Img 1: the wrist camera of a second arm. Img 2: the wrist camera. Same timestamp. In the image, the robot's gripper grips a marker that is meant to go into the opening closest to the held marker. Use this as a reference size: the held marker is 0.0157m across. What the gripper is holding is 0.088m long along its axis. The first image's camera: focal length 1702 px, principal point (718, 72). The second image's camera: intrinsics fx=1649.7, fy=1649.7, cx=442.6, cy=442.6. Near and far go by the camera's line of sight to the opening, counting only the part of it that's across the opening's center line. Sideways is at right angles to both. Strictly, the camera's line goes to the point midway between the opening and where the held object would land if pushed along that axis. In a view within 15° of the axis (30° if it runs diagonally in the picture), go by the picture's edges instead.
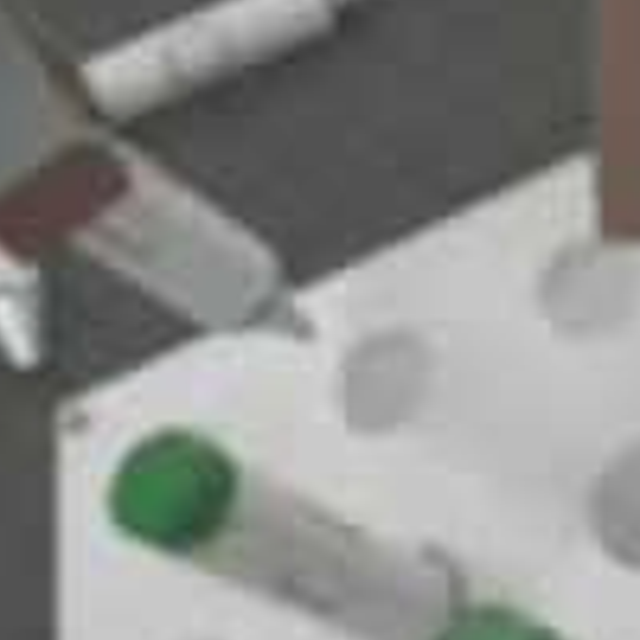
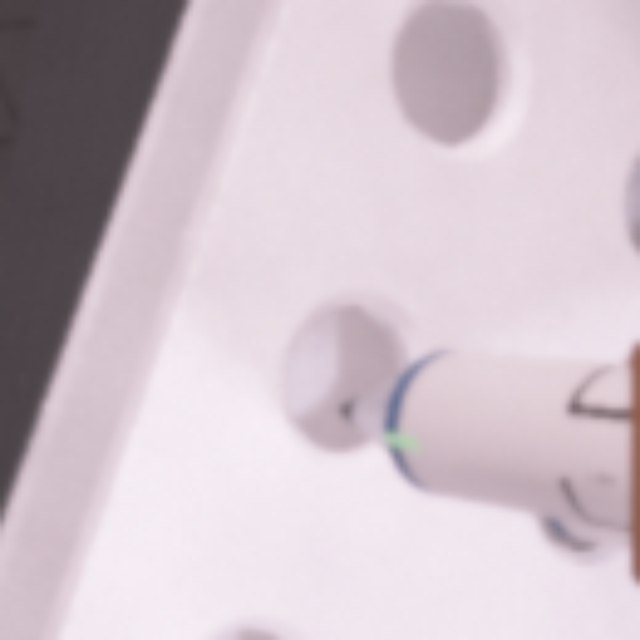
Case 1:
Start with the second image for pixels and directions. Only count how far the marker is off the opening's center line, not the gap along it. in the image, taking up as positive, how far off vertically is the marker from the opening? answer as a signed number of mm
-3.6 mm
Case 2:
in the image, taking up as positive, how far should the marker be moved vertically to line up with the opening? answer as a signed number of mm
+3.6 mm
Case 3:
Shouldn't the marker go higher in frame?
Yes
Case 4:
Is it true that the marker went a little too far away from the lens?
No
